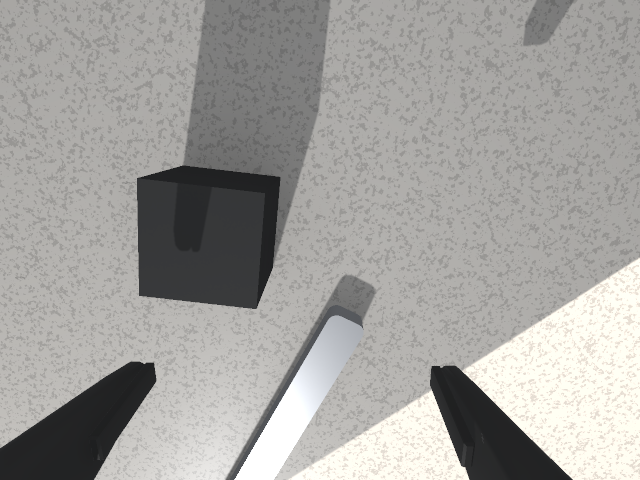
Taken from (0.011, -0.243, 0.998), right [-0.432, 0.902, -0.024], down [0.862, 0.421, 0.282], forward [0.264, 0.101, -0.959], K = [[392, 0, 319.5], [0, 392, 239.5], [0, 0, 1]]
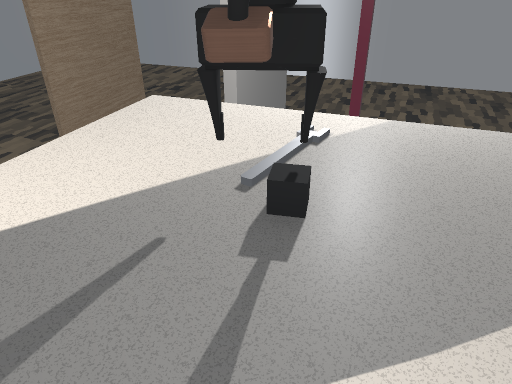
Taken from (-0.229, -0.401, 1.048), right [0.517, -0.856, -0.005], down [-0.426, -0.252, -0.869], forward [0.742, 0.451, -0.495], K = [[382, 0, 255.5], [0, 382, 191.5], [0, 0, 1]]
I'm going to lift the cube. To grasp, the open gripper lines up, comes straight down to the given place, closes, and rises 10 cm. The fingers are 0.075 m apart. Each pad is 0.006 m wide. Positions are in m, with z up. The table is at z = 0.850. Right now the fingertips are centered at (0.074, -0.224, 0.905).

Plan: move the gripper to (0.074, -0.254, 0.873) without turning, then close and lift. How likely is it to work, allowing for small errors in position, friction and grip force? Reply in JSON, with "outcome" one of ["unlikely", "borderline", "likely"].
{"outcome": "borderline"}

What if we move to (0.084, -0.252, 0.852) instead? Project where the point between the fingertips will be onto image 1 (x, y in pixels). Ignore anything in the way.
(229, 283)

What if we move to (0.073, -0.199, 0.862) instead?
(361, 326)

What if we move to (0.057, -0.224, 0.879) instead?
(321, 283)

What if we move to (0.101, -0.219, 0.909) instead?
(265, 462)
